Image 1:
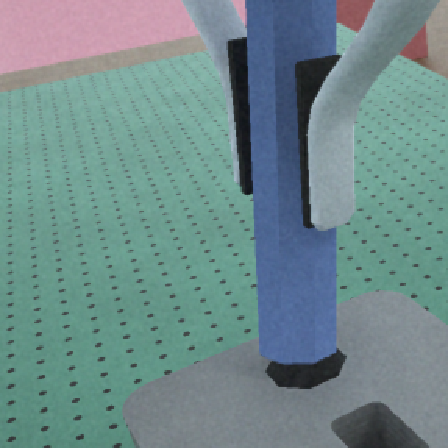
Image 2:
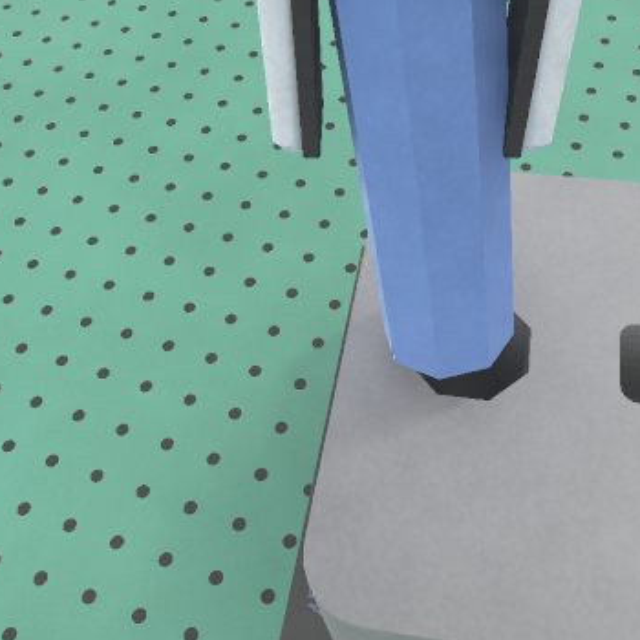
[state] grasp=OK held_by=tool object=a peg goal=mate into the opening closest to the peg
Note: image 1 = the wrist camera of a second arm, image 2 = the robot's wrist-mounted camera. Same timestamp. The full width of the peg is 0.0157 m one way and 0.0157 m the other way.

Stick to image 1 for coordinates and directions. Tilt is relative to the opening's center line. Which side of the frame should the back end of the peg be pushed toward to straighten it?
Left
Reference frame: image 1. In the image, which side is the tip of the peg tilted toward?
Left
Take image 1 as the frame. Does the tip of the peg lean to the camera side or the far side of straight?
It leans to the camera side, by 11°.
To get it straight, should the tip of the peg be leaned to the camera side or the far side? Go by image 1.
Lean it 11° to the far side.
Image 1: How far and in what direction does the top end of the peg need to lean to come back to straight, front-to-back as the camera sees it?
11° toward the camera
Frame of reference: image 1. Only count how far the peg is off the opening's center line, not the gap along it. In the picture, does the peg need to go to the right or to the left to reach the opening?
It needs to go to the right.
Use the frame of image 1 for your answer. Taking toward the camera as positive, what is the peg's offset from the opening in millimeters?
-2.5 mm
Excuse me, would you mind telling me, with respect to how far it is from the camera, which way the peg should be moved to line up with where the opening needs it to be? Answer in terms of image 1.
Nearer the camera
